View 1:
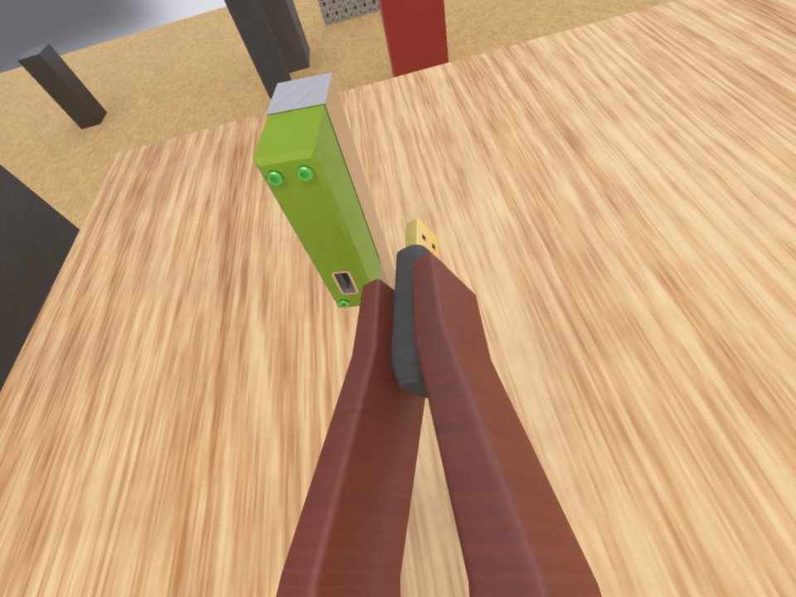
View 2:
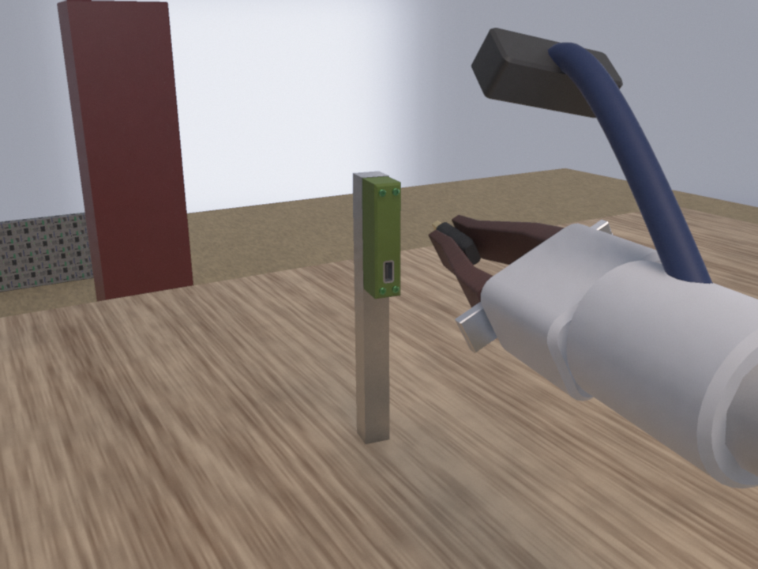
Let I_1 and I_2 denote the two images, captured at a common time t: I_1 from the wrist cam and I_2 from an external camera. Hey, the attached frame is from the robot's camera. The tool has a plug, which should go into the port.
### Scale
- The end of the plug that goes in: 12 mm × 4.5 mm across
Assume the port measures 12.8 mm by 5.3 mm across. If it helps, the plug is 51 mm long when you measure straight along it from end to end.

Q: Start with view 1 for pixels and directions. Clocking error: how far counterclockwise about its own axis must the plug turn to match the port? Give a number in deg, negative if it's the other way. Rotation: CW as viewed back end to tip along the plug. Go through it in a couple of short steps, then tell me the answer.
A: Across its tip, its midline runs from (417, 233) to (428, 228)
Matched to the port, that would run from (415, 231) to (429, 230)
So it's rolled about 27° counterclockwise
So: -27

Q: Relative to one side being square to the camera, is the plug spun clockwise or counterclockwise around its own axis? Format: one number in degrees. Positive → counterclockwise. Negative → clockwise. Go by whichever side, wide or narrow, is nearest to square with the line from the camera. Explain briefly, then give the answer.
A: Across its tip, its midline runs from (417, 233) to (428, 228)
Square to the camera, that would run from (415, 230) to (430, 230)
So it's rolled about 35° counterclockwise
So: 35

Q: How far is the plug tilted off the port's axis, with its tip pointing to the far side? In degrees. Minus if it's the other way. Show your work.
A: If it were straight, the plug would be seen about 46° from end-on
It's seen about 49° from end-on
Its back end leans 49 - 46 = 3° to the far side, so its tip points to the near side
So: -3

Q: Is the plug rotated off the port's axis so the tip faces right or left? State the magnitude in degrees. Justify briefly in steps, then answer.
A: Tip at (422, 230)
50 mm back along its center line: (422, 384)
If it were straight, that would be at (428, 380)
The difference has a component of 4.5 px left
At about 4.06 px/mm, that's 4.5 / 4.06 = 1.1 mm
Its back end leans asin(1.1 / 50) = 1° that way, so its tip points right
So: right, 1°

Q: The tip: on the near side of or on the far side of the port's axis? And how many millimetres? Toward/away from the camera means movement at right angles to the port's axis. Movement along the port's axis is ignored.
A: near side, 32.5 mm

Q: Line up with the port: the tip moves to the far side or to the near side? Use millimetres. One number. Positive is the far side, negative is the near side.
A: 32.5

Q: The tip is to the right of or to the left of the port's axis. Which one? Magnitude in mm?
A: right, 25.9 mm

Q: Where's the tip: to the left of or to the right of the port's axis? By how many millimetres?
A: right, 25.9 mm
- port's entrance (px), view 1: (345, 283)
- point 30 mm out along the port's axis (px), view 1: (337, 354)
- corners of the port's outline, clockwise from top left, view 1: (333, 273), (347, 272), (356, 292), (343, 293)
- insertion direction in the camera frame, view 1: [0.01, -0.82, 0.57]
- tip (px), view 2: (438, 229)
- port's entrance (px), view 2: (388, 271)
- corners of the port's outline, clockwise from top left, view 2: (384, 262), (392, 261), (392, 280), (384, 281)
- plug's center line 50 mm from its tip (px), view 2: (471, 254)
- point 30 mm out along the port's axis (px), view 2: (407, 285)
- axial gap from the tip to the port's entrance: 1.9 mm
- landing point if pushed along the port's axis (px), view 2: (436, 229)
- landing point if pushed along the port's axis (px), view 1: (422, 226)
